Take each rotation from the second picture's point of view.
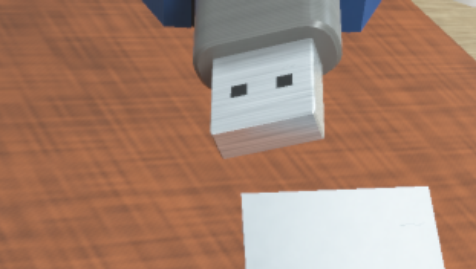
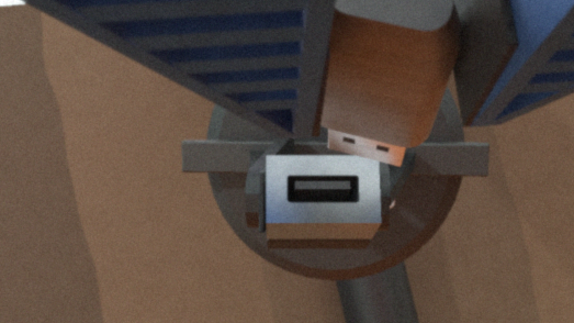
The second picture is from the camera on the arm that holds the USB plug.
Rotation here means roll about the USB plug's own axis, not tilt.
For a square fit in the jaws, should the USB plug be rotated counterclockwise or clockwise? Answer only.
counterclockwise
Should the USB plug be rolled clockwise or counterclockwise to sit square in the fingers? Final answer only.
counterclockwise
